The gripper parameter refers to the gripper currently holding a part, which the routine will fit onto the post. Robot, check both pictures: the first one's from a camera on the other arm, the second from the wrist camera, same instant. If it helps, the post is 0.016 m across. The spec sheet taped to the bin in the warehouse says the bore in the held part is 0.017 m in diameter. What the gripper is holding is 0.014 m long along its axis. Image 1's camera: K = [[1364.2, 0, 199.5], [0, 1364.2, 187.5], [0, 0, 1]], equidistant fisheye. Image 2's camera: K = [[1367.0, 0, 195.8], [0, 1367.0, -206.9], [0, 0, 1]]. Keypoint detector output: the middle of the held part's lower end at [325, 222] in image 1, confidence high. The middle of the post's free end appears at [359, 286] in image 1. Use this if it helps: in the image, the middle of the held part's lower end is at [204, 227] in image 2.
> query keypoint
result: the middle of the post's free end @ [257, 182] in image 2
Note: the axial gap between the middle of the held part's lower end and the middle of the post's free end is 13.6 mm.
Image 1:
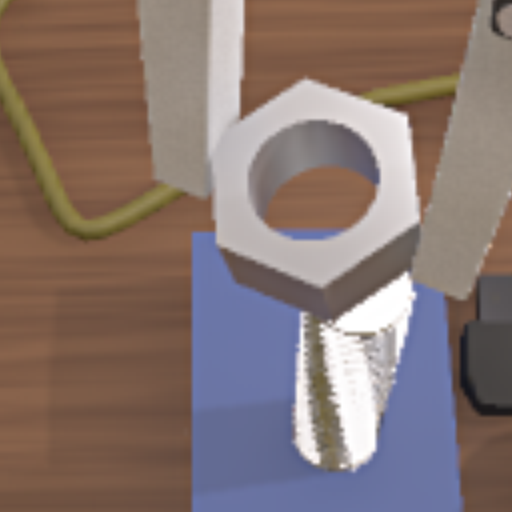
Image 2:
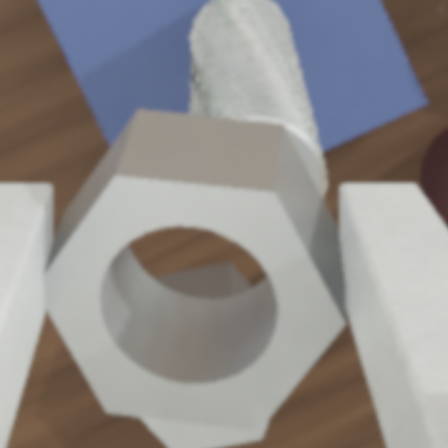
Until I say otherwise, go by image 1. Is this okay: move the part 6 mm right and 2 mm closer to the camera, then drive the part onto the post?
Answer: Not yet. Swing the part's back end 8.9° right and 6.5° farther from the camera, pivoting on its leading end. Then make that move, and push it straight on.
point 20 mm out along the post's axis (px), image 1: [370, 218]
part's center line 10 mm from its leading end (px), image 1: [316, 191]
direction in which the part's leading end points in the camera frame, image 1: [0.20, 0.42, 0.88]
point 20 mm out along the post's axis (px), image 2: [266, 258]
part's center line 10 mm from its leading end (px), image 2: [192, 283]
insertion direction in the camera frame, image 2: [0.00, -0.09, 1.00]
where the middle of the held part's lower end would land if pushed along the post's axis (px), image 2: [203, 178]
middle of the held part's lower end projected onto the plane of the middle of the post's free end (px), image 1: [321, 267]
